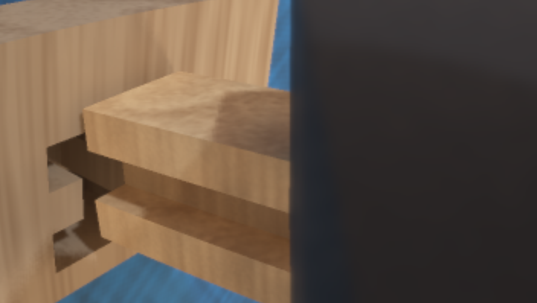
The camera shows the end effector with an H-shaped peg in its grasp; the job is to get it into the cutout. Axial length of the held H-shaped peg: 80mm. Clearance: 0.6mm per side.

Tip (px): (135, 150)
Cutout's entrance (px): (103, 188)
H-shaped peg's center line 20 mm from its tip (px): (221, 174)
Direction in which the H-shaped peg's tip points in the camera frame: [-0.85, -0.24, 0.47]
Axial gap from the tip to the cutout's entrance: 1.6 mm
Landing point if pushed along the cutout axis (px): (129, 147)
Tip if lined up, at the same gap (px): (109, 191)

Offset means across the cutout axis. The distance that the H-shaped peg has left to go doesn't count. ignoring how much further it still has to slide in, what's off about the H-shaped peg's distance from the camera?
it's too far

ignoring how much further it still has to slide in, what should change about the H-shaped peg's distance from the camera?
make it closer

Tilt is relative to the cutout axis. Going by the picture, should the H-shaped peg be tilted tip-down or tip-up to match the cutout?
tip-up

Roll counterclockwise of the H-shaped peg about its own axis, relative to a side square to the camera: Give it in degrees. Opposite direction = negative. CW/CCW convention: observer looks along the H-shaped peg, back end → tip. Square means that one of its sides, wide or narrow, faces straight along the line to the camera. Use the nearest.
32

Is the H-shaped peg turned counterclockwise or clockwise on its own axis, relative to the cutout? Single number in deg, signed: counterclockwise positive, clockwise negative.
3

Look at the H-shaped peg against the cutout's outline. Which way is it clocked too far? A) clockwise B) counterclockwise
B

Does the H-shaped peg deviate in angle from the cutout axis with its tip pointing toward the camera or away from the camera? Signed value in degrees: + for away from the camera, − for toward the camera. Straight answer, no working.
4

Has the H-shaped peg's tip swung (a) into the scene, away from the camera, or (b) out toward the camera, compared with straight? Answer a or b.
a

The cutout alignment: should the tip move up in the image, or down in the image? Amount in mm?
Down, 9.0 mm

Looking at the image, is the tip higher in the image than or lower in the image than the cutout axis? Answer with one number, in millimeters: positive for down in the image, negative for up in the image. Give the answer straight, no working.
-9.0
